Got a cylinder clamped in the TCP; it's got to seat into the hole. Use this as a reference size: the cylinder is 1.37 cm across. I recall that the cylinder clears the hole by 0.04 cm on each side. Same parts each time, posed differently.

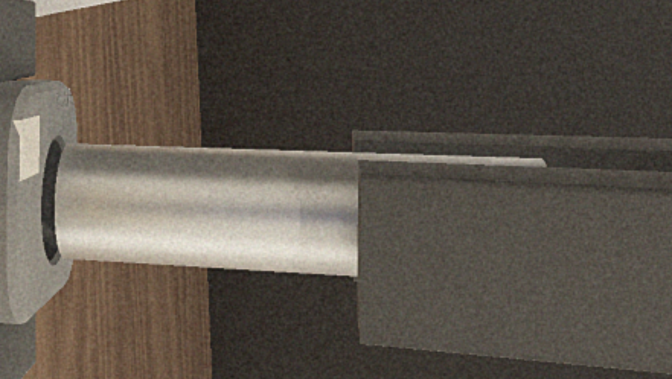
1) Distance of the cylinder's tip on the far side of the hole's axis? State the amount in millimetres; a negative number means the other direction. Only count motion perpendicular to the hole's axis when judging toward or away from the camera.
0

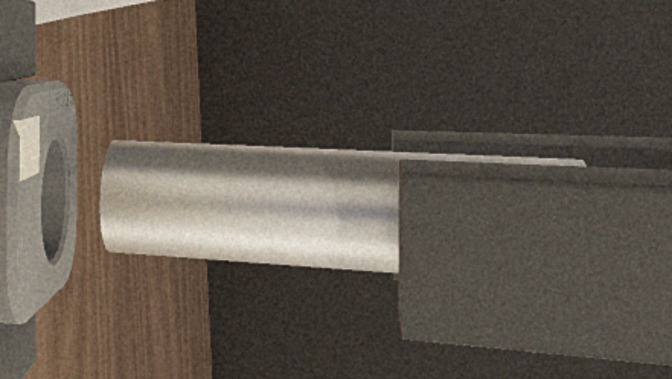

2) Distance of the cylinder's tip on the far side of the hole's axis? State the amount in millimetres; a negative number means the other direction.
5

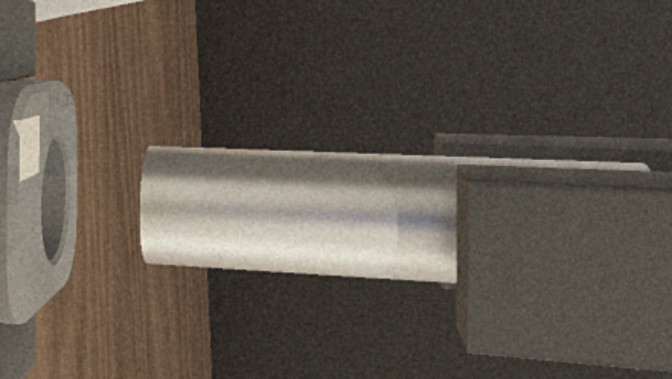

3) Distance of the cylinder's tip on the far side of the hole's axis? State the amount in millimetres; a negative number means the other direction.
0

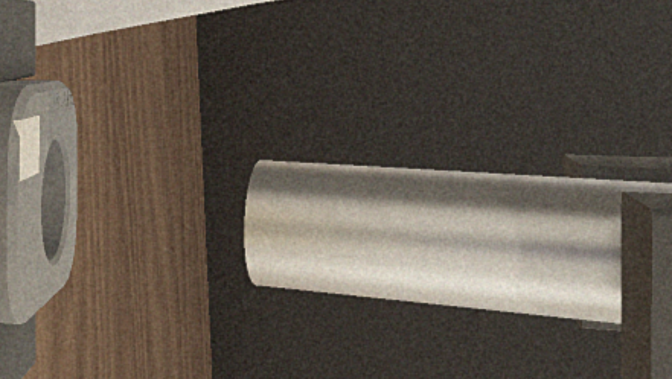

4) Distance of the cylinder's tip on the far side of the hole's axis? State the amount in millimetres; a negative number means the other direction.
-4

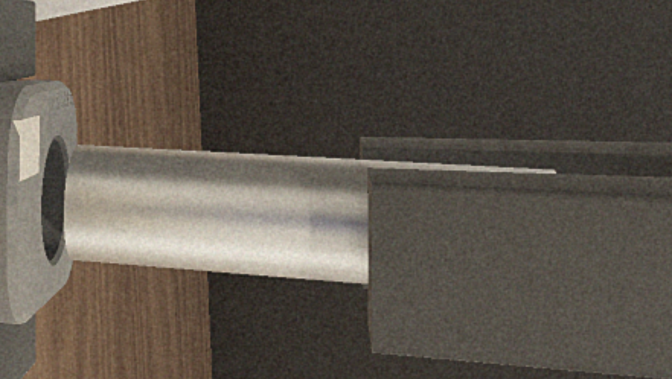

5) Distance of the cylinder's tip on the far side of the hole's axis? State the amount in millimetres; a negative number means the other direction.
0

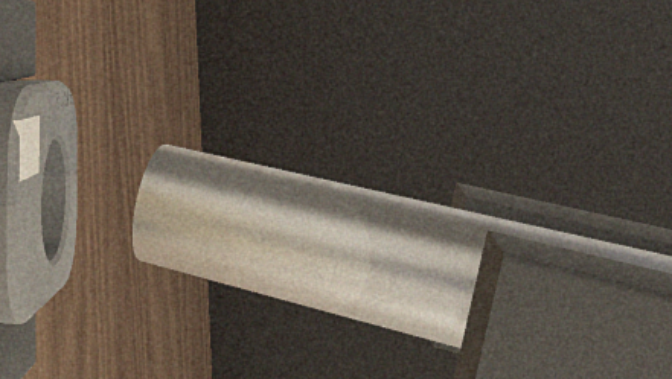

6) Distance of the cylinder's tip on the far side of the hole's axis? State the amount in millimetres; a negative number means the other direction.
-3

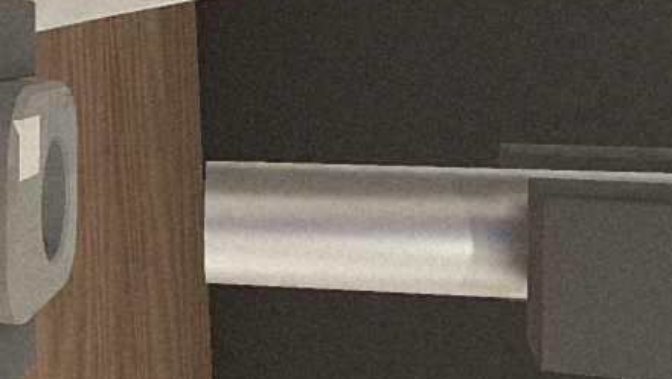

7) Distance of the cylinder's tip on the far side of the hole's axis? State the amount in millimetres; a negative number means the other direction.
-2

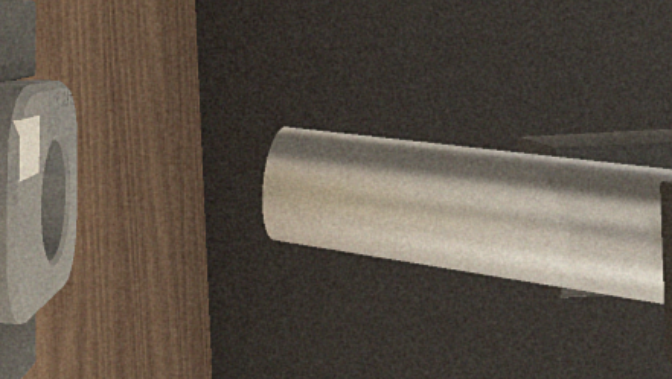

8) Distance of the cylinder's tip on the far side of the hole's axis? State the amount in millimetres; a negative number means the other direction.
8
